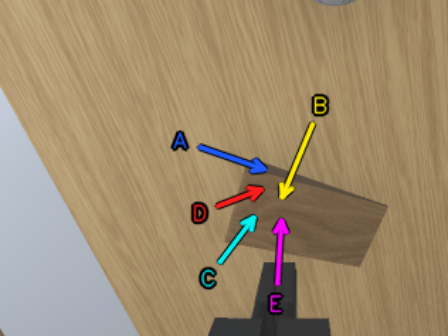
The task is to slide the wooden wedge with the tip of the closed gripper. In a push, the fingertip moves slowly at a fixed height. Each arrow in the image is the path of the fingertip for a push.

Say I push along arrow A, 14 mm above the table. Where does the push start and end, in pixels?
From [200, 147] to [264, 169]

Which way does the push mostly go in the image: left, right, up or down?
right

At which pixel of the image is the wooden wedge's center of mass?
[290, 214]

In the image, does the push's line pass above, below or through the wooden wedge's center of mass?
Above it

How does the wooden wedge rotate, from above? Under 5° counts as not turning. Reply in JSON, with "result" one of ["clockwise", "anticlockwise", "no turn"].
{"result": "clockwise"}
